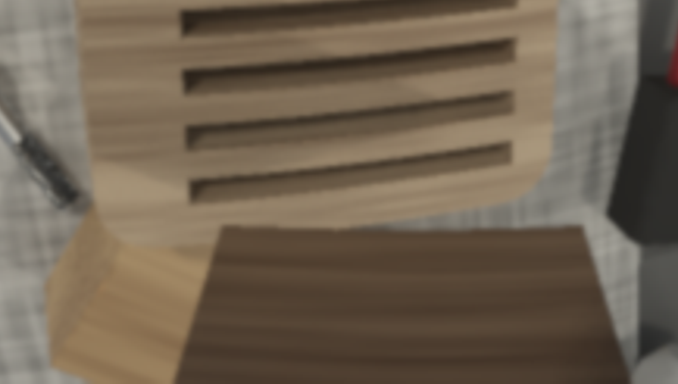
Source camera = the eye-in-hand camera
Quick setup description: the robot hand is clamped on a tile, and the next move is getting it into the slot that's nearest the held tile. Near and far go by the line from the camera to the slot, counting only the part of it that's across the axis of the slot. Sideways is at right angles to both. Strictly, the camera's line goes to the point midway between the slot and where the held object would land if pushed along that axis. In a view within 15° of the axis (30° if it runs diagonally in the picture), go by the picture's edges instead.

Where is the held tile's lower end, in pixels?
(402, 238)

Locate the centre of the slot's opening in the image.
(356, 175)

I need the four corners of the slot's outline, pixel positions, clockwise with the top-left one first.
(188, 180), (513, 140), (512, 164), (189, 205)

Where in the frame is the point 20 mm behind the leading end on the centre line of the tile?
(402, 308)

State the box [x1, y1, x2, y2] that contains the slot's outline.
[188, 140, 513, 205]

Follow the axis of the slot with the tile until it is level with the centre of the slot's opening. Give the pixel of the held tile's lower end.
(365, 183)

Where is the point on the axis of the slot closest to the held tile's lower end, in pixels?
(392, 230)

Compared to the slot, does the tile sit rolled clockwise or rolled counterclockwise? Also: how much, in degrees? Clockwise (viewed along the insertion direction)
0°

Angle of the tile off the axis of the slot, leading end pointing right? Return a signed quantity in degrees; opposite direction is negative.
+16

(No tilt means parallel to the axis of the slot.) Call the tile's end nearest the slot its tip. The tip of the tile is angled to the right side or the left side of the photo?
It is angled to the right side.

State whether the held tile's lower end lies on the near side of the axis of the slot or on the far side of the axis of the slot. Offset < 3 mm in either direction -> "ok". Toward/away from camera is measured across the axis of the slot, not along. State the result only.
ok

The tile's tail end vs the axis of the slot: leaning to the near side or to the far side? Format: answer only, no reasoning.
near side

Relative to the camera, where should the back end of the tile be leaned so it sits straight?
Away from the camera
